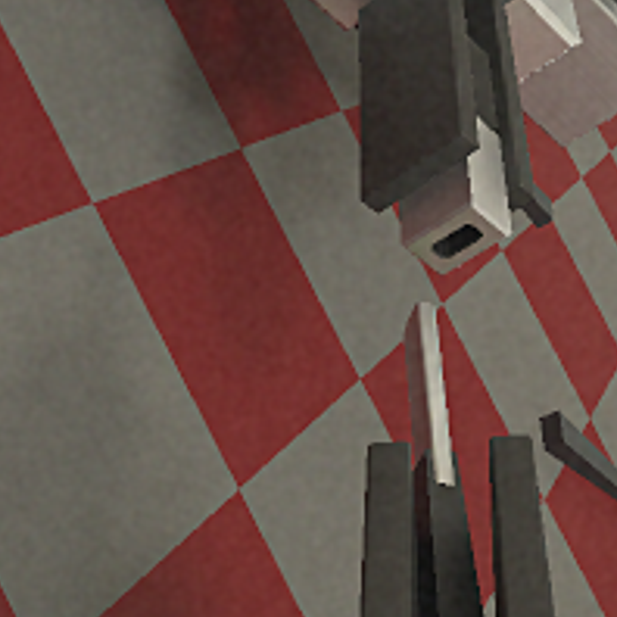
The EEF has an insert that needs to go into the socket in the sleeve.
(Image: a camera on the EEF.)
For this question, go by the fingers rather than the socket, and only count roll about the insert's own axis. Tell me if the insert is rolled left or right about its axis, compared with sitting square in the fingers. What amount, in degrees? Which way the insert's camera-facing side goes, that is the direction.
right, 20°
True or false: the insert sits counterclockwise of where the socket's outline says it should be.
True.
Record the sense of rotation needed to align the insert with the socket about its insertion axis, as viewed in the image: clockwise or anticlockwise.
clockwise
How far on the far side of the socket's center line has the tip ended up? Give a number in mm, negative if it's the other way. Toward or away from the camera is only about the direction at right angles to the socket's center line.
-12
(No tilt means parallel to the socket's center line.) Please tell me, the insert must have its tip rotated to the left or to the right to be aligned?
To the right.
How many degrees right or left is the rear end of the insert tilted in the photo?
2° right.
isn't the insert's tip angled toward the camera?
yes
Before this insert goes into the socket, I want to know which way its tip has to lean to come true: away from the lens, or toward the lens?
Away from the lens
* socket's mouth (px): (456, 241)
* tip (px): (418, 315)
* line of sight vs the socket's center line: 47°
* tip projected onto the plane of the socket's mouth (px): (410, 159)
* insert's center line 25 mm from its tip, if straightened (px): (433, 599)
